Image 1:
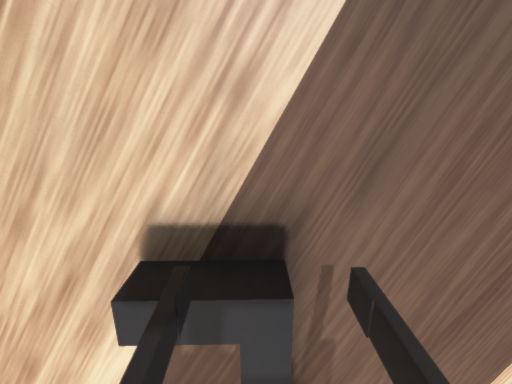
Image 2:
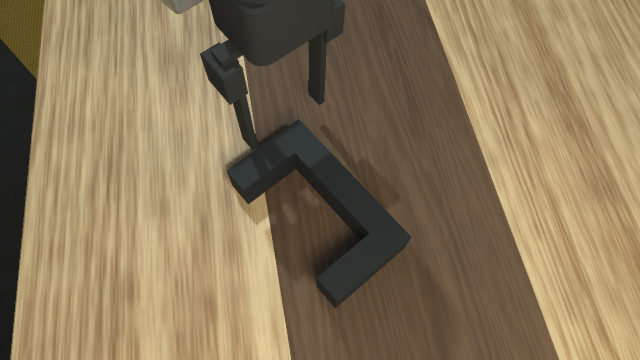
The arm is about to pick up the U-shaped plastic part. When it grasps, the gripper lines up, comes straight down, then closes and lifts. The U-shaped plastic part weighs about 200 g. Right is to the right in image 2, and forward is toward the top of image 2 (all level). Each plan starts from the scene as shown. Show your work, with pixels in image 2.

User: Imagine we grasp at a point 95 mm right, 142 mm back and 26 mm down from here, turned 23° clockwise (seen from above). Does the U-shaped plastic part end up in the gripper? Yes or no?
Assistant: Open fingertips: (352, 291) and (429, 268)
Their height above the table: 8 mm
Way in: a finger hits the U-shaped plastic part at (355, 286).
Answer: No

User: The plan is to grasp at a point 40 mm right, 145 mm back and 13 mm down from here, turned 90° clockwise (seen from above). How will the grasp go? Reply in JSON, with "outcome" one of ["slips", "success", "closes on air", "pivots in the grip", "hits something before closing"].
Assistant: Open fingertips: (302, 247) and (356, 313)
Their height above the table: 21 mm
Way in: clear.
The fingers overlap it by 14 mm from their tips.
Width at the pads: 24 mm
Once gripped, the pads press on it head-on.
Weight: about 200 g
Center of mass: (325, 202), 78 mm horizontally from the middle of where it's gripped
The pads can hold that.
Answer: {"outcome": "success"}

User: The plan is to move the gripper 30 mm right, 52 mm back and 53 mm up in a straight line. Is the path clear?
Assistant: Path of the gripper's tip: (284, 119) to (317, 141)
Height above the table: 34 mm to 87 mm
Nothing is in the way.
Answer: Yes

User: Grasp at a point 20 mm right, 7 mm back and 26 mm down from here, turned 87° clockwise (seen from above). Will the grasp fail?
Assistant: Open fingertips: (283, 116) and (330, 163)
Their height above the table: 8 mm
Way in: a finger hits the U-shaped plastic part at (330, 152).
Answer: Yes

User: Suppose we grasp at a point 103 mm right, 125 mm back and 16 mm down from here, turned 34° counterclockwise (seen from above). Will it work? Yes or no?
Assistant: Open fingertips: (391, 297) and (410, 220)
Their height above the table: 18 mm
Way in: clear.
The fingers overlap it by 16 mm from their tips.
They only catch its edge, so the first finger pushes it aside.
Answer: No

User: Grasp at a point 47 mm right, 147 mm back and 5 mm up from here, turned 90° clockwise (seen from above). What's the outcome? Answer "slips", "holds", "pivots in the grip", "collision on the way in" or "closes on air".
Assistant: Open fingertips: (310, 243) and (366, 312)
Their height above the table: 39 mm
Way in: clear.
Between the pads: nothing. They close 4 mm short of it.
Answer: closes on air
